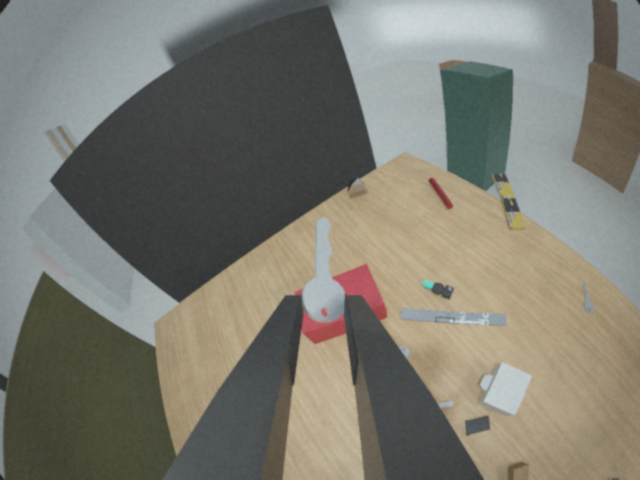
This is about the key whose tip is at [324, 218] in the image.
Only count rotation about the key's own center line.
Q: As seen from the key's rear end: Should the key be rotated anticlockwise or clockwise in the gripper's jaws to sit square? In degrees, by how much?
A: Anticlockwise, 22°
